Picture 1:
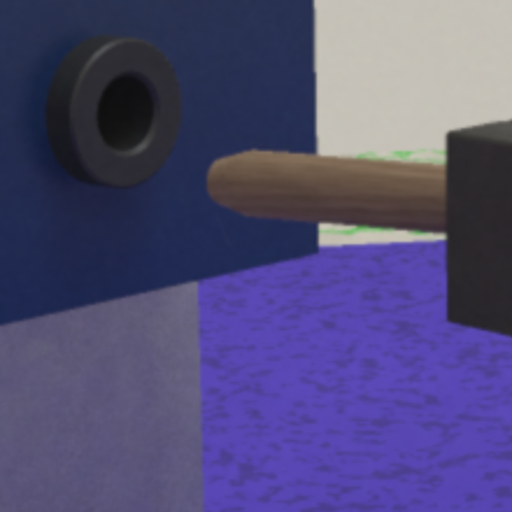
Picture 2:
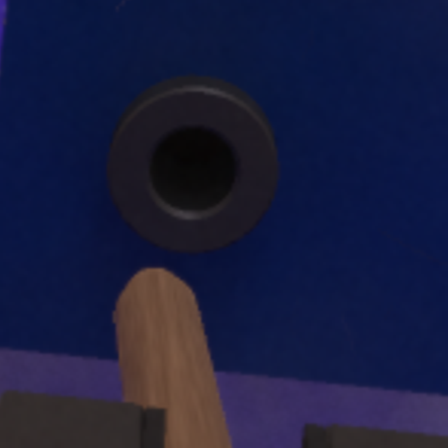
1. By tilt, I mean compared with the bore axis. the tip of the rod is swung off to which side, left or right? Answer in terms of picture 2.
left

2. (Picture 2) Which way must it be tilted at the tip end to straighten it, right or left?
right

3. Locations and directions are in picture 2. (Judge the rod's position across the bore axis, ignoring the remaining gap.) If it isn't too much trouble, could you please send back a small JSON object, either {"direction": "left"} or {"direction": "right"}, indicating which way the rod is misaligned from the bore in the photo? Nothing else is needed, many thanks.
{"direction": "left"}

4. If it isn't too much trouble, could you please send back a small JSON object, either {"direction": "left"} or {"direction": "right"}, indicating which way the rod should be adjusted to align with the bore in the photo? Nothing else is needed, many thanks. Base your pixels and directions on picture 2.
{"direction": "right"}

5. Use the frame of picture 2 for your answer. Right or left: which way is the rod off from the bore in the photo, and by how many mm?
Left, 4 mm

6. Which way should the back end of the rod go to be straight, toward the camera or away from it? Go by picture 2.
Away from the camera, by 2°.

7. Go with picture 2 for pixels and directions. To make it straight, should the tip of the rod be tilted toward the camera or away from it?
The tip should be tilted 2° toward the camera.

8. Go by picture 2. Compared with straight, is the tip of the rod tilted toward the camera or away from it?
The tip is tilted 2° away from the camera.

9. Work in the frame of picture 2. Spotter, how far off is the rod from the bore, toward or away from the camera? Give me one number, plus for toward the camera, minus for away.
-5 mm
